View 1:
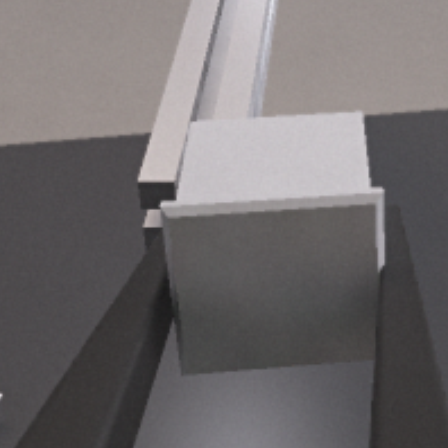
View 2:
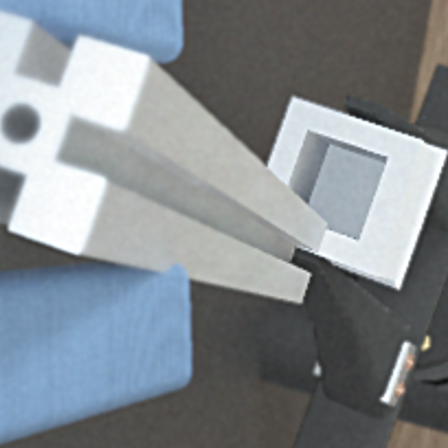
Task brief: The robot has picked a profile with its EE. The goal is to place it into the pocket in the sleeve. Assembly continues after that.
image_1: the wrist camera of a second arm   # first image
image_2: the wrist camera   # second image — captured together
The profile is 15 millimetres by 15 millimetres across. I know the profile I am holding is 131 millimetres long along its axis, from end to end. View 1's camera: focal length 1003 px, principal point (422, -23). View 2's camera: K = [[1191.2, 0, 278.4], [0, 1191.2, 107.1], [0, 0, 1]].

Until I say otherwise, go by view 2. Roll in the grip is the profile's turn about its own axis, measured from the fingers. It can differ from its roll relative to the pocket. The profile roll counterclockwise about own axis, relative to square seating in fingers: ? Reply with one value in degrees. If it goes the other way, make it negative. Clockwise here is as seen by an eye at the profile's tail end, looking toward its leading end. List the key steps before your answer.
Across its leading end, its midline runs from (262, 289) to (288, 210)
Square in the fingers, that would run from (276, 292) to (274, 208)
So it's rolled about 20° clockwise
=> -20
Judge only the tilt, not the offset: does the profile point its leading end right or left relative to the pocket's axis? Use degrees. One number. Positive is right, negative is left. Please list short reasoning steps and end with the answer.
Leading end at (275, 250)
50 mm back along its center line: (224, 224)
If it were straight, that would be at (187, 232)
The difference has a component of 36.1 px right
At about 6.82 px/mm, that's 36.1 / 6.82 = 5.3 mm
Its tail end leans asin(5.3 / 50) = 6° that way, so its leading end points left
=> -6
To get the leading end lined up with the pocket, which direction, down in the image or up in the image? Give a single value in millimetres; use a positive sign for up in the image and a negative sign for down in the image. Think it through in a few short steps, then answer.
Leading end at (275, 250), pocket at (332, 184)
Gap along the axis ≈ 1.2 mm
Pushed straight in, it lands at (277, 250)
Its miss has a component of 64.8 px down in the image
Scale that way ≈ 5.52 px/mm
Offset = 64.8 / 5.52 = 11.7 mm
=> 11.7
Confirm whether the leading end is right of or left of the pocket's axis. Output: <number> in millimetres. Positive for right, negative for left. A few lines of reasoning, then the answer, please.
Leading end at (275, 250), pocket at (332, 184)
Gap along the axis ≈ 1.2 mm
Pushed straight in, it lands at (277, 250)
Its miss has a component of 56.1 px left
Scale that way ≈ 5.38 px/mm
Offset = 56.1 / 5.38 = 10.4 mm
=> -10.4
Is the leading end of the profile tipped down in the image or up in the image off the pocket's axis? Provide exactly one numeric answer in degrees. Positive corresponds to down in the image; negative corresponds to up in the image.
1
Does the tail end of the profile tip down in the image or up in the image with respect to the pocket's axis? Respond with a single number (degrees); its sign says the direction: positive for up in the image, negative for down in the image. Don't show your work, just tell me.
1
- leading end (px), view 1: (190, 218)
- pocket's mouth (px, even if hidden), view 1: (282, 186)
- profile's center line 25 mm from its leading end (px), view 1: (211, 122)
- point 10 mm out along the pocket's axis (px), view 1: (283, 151)
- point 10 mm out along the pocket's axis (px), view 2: (321, 178)
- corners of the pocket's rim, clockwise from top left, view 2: (307, 129), (388, 157), (358, 240), (278, 211)
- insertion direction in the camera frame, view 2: [0.24, 0.16, 0.96]
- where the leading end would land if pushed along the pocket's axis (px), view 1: (189, 222)
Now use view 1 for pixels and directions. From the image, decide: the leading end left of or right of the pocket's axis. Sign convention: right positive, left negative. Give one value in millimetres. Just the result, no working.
-13.6
